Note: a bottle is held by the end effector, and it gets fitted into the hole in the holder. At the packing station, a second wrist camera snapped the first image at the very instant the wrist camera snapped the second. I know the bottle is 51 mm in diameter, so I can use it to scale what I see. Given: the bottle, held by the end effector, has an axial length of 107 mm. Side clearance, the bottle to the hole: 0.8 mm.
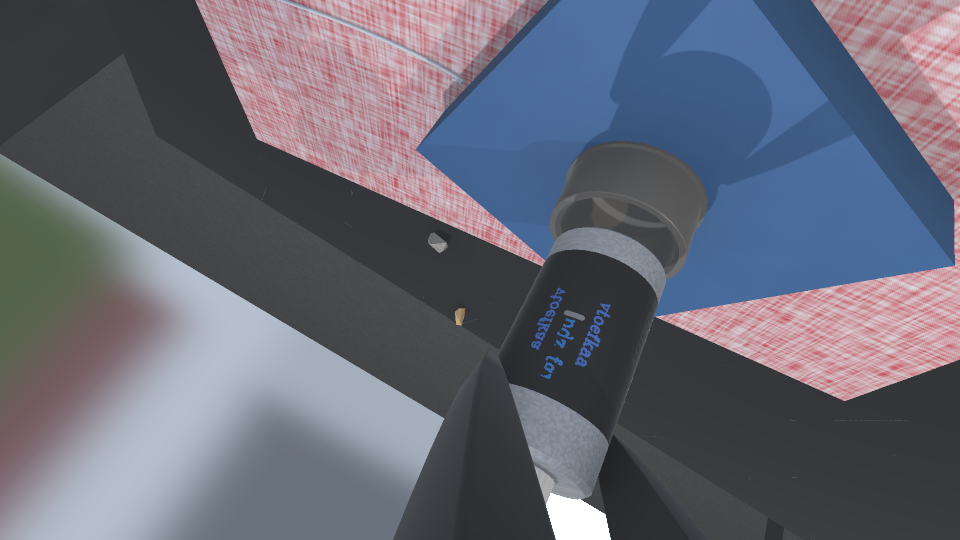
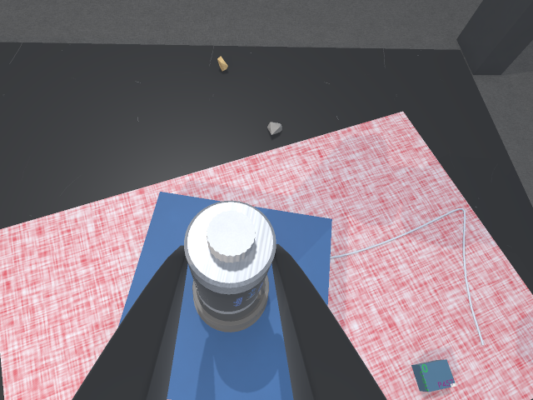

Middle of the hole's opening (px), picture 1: (613, 242)
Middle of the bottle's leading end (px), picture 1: (608, 263)
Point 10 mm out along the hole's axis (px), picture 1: (606, 259)
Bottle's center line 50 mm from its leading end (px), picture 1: (567, 358)
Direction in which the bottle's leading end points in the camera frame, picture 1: [0.45, -0.76, 0.47]
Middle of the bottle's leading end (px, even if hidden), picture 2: (228, 281)
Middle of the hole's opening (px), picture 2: (231, 285)
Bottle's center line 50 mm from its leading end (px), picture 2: (229, 263)
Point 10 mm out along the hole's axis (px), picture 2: (231, 282)
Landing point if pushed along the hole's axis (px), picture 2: (229, 284)
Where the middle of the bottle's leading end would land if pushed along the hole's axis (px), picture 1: (615, 245)
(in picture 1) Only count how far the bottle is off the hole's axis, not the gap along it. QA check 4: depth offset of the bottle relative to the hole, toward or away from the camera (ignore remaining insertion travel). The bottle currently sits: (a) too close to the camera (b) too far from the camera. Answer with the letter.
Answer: b
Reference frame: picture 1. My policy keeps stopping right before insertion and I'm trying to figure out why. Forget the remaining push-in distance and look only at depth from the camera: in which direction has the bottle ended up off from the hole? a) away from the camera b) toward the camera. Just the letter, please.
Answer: a
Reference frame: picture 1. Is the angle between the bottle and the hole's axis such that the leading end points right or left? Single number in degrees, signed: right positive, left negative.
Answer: 1
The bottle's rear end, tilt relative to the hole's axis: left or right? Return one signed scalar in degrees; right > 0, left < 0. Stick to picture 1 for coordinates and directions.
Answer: -1
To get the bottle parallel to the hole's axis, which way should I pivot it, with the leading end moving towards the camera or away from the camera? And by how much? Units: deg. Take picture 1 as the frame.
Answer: 0 deg
